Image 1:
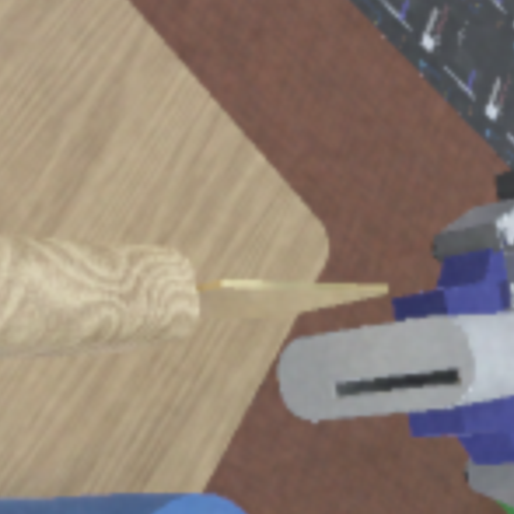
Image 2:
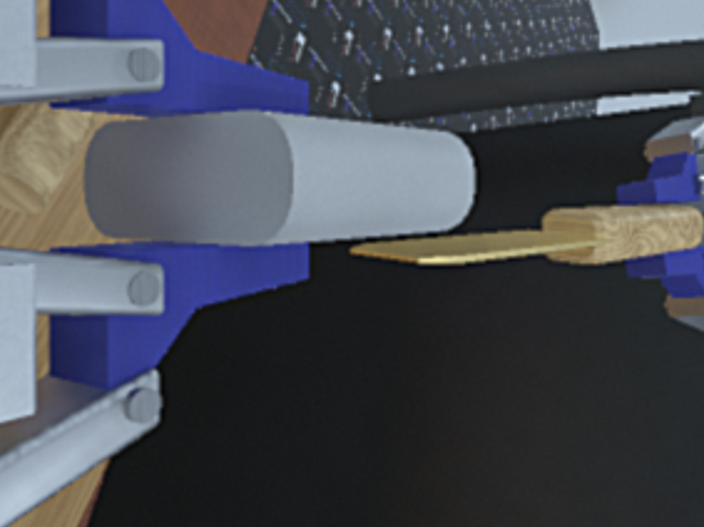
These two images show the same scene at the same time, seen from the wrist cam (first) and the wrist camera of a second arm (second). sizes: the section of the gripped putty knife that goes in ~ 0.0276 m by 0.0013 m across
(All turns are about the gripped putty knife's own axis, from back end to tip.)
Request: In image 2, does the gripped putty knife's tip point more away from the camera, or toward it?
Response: Toward

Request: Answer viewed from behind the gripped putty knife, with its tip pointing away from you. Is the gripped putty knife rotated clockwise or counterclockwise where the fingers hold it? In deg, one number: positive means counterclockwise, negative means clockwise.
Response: +11

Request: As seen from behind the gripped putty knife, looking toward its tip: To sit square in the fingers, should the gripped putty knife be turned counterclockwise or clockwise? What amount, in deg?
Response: 11° clockwise

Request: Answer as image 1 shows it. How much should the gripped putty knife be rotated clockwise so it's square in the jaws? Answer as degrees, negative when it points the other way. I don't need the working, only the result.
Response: +11

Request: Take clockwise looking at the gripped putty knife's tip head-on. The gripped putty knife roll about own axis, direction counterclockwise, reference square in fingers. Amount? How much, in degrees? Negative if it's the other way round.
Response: -11
